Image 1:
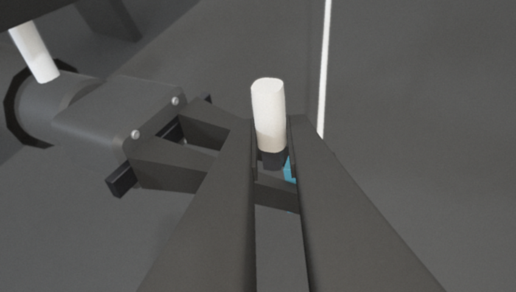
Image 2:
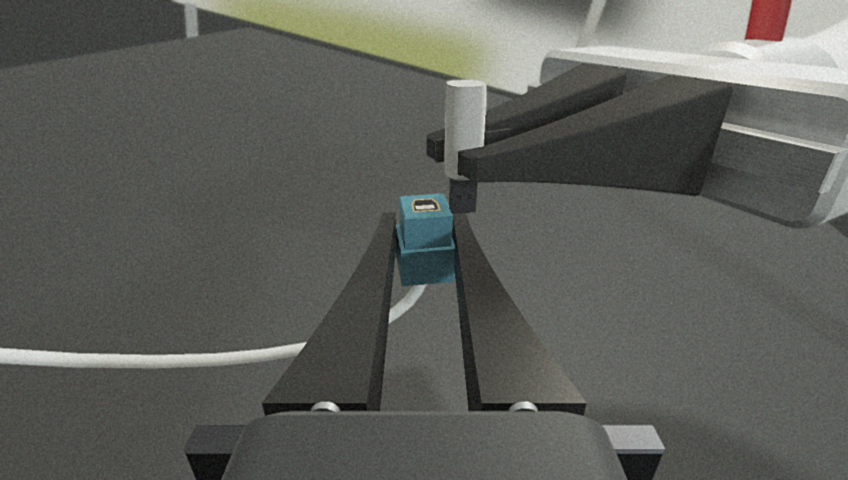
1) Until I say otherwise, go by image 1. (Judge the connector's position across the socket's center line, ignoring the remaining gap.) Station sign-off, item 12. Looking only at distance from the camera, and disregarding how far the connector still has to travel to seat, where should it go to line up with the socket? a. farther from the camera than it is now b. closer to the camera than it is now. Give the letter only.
a

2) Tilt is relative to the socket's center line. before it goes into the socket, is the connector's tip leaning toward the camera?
no

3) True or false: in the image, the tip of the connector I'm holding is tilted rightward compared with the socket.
False

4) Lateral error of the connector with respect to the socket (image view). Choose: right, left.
Left

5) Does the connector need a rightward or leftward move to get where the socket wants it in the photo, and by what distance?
Rightward, 14 mm
